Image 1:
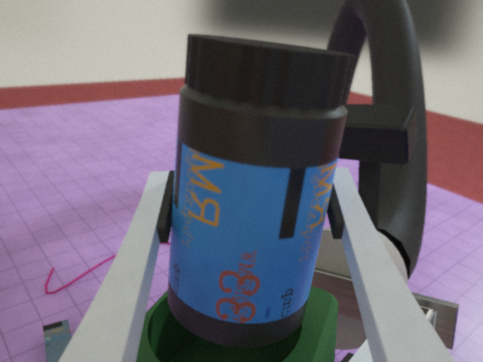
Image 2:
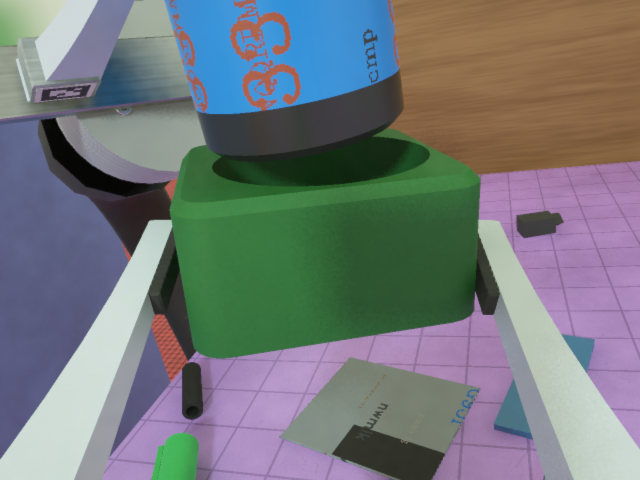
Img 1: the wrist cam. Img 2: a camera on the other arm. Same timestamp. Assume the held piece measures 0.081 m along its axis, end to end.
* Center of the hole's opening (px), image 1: (225, 319)
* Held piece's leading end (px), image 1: (236, 300)
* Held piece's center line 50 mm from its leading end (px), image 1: (255, 156)
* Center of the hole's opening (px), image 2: (320, 156)
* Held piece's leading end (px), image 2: (306, 130)
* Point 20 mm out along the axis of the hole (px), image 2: (314, 67)
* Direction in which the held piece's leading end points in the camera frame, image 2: [0.18, 0.89, 0.43]
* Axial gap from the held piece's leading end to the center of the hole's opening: 6.8 mm
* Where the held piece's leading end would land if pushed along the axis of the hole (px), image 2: (308, 159)
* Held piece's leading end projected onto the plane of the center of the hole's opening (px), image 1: (237, 317)
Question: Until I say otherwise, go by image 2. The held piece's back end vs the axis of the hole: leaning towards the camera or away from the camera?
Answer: Towards
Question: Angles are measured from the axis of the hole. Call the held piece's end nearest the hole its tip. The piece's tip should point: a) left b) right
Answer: a
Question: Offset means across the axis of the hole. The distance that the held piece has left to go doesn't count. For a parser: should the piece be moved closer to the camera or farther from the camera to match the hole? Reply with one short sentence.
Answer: It should be moved farther from the camera.
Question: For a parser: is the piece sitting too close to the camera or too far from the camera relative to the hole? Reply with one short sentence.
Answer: It is too close to the camera.
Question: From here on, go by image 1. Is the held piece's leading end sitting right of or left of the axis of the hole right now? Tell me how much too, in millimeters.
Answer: Right, 3.9 mm
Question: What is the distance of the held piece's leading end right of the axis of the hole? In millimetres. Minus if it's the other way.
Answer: +3.9
